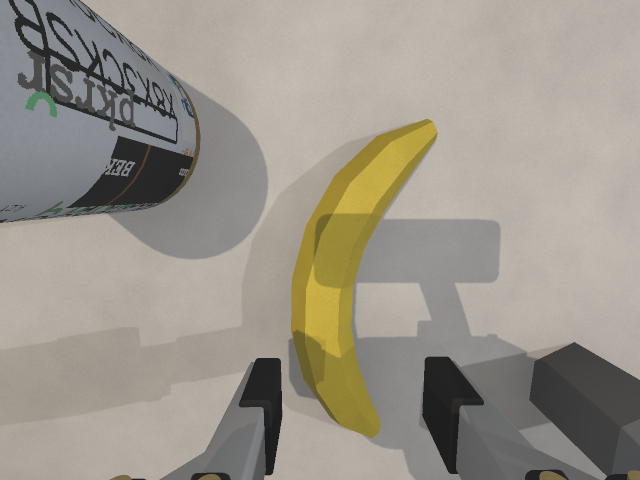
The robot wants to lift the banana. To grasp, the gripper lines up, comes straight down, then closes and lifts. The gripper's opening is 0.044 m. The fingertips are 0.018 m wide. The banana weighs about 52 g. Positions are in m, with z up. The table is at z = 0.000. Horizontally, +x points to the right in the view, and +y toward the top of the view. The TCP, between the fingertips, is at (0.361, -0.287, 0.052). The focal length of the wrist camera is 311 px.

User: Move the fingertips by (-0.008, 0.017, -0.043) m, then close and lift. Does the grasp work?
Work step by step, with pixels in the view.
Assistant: Open fingertips: (273, 291) and (373, 291)
Their height above the table: 0.009 m
Way in: clear.
The fingers overlap it by 0.014 m from their tips.
Width at the pads: 0.028 m
Once gripped, the pads press on it about 5° from head-on.
Weight: about 52 g
Center of mass: (342, 285), 0.009 m horizontally from the middle of where it's gripped
The pads can hold that.
Answer: Yes.

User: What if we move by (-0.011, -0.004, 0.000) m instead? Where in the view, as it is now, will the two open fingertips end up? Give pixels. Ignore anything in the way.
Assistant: (247, 399) and (388, 398)

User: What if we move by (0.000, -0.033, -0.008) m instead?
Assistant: (286, 458) and (410, 457)

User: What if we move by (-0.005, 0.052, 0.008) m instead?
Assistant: (257, 223) and (424, 222)
